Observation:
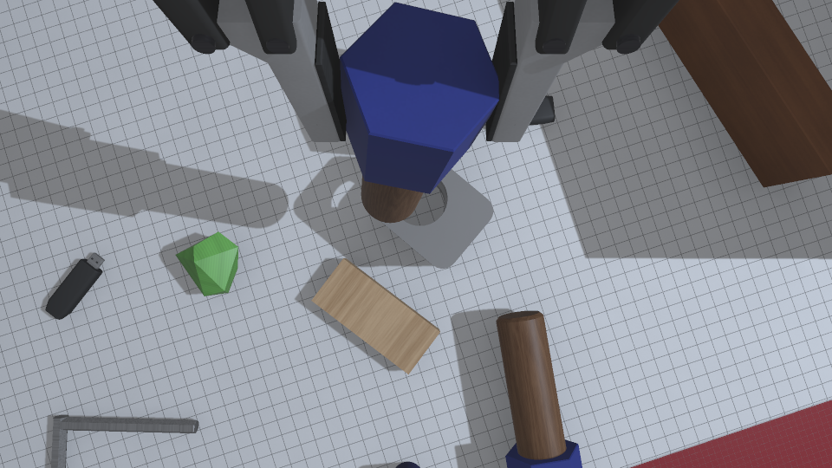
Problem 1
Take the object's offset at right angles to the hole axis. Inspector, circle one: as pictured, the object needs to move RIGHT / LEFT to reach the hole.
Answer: Right
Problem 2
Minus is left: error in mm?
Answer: -14.7 mm
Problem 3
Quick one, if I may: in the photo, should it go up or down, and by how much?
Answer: Up, 1.8 mm
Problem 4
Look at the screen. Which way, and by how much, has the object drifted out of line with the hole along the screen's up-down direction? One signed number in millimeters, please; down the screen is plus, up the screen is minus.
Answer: +1.8 mm
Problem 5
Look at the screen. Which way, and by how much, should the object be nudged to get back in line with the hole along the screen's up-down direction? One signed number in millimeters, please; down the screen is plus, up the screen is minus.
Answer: -1.8 mm
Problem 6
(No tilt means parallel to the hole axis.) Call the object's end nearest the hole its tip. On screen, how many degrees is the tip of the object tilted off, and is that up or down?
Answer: 8°, down
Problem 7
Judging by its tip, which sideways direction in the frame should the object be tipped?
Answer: Right
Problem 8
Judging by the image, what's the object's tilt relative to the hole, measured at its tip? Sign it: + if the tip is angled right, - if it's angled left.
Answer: -7°
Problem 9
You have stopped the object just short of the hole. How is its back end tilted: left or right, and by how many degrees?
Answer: Right, 7°
